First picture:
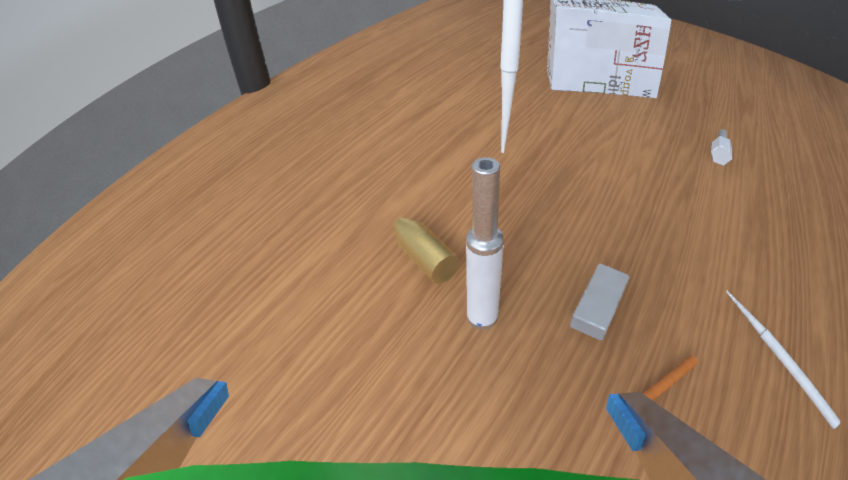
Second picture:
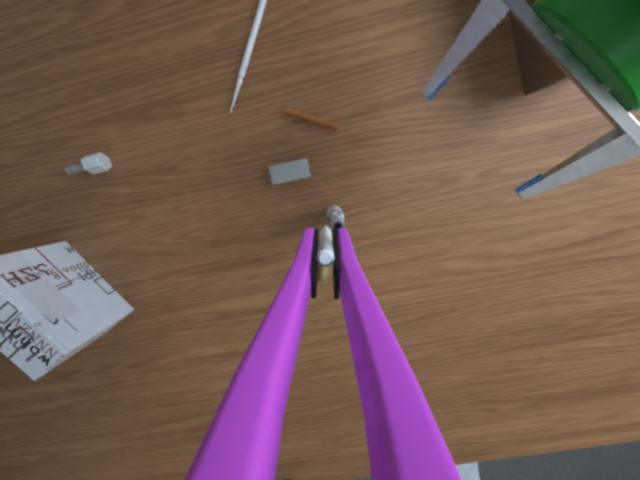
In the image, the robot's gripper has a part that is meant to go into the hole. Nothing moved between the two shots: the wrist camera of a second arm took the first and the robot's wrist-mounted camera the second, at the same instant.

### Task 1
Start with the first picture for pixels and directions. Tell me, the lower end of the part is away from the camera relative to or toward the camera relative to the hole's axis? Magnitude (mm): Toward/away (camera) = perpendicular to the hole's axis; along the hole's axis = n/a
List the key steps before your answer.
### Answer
Tip at (502, 151), hole at (486, 164)
Gap along the axis ≈ 1.7 mm
Pushed straight in, it lands at (502, 155)
Its miss has a component of 10.0 px away from the camera
Scale that way ≈ 1.43 px/mm
Offset = 10.0 / 1.43 = 7.0 mm
Final answer: away, 7.0 mm

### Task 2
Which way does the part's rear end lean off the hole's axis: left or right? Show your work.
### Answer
Tip at (502, 151)
50 mm back along its center line: (511, 35)
If it were straight, that would be at (504, 33)
The difference has a component of 6.4 px right
At about 2.93 px/mm, that's 6.4 / 2.93 = 2.2 mm
Its rear end leans asin(2.2 / 50) = 3° that way, so its tip points left
Final answer: right

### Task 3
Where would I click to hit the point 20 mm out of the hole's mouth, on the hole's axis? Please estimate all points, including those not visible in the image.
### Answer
(486, 120)

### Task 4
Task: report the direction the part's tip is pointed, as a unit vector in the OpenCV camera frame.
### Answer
[0.04, 0.67, 0.74]

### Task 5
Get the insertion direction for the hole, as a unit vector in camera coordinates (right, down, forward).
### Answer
[0.08, 0.70, 0.71]

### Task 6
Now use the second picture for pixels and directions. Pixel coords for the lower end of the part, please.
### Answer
(325, 225)

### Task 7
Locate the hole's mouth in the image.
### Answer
(337, 226)

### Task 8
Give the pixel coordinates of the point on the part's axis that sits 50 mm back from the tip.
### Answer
(325, 234)

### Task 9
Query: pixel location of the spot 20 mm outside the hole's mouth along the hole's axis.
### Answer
(339, 231)

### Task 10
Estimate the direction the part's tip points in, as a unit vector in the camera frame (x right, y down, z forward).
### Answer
[0.02, -0.15, 0.99]

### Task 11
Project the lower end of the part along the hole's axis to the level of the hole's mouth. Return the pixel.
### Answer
(325, 225)

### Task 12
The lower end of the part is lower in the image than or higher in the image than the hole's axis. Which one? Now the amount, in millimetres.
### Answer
higher, 0.8 mm
